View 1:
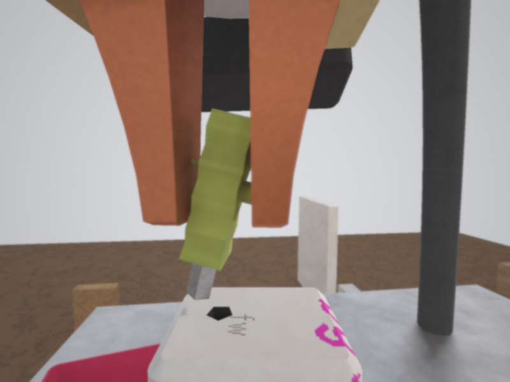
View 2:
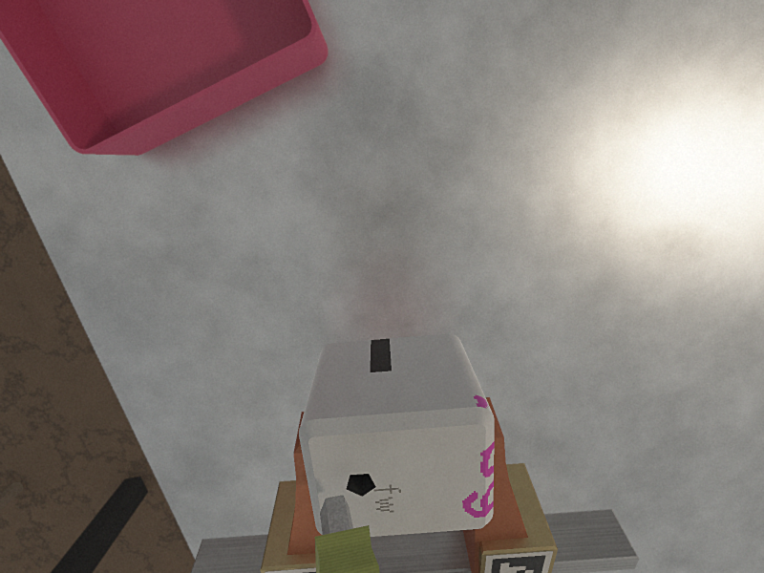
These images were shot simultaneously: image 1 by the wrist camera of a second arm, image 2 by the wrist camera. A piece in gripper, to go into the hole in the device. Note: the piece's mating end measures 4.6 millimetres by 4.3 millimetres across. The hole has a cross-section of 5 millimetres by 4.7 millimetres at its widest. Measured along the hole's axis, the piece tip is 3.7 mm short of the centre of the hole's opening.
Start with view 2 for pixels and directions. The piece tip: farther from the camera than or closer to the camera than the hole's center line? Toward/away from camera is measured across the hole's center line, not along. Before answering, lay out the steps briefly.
View 2: tip at (334, 505), hole at (360, 484)
View 1: tip at (198, 293), hole at (220, 312)
Let g be the gap along the axis, d the offset away from view 2's camera, and s the offset to the right in view 2
s ≈ -3.9 mm
In view 2 it looks 3.0 mm out along the axis: 0.72 g + 0.69 d + 0.03 s = 3.0
In view 1 it looks 3.5 mm out along the axis: 0.86 g - 0.49 d - 0.16 s = 3.5
Solving: g = 3.7 mm, d = 0.6 mm
Answer: Farther

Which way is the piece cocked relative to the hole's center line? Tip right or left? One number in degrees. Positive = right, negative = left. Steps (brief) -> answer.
Tip at (334, 505)
10 mm back along its center line: (344, 570)
If it were straight, that would be at (326, 570)
The difference has a component of 18.2 px right
At about 7.64 px/mm, that's 18.2 / 7.64 = 2.4 mm
Its tail end leans asin(2.4 / 10) = 14° that way, so its tip points left
Answer: -14
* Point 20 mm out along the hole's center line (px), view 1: (218, 207)
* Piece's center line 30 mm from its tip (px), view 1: (234, 134)
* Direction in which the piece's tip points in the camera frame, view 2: [-0.25, -0.35, 0.90]
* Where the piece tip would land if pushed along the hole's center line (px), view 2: (336, 485)
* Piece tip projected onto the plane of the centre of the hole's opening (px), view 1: (199, 312)
